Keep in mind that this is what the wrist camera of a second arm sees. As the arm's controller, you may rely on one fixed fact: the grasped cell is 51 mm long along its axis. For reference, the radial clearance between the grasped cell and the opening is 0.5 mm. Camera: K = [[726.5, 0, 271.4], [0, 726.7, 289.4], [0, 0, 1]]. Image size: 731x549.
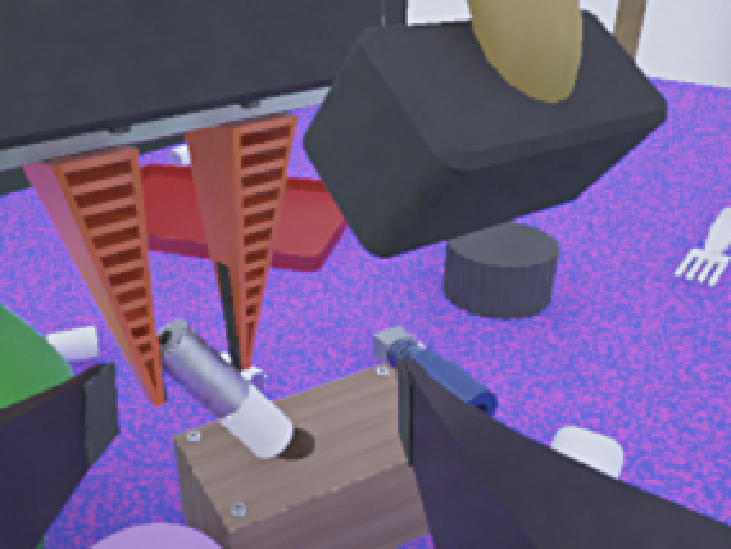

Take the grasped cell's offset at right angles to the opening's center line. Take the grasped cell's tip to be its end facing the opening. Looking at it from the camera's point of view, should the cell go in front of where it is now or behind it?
behind

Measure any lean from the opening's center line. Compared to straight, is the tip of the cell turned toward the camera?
No

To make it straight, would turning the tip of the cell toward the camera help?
Yes

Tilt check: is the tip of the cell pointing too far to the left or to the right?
right

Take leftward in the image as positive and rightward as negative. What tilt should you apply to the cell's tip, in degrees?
34.4°

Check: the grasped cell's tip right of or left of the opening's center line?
Left

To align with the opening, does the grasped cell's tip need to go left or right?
Right

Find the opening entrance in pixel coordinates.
[291, 443]

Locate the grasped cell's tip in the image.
[273, 438]

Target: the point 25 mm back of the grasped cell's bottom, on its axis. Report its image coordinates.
[223, 391]

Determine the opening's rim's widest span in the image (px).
49 px

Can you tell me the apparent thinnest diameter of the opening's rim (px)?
33 px

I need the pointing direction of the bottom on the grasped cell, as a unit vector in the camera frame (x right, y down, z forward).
[0.59, 0.65, 0.48]

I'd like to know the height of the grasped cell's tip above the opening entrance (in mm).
5.4 mm

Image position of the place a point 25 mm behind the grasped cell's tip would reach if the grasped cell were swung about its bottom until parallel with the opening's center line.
[270, 372]

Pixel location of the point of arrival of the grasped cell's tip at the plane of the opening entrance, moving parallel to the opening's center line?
[274, 451]
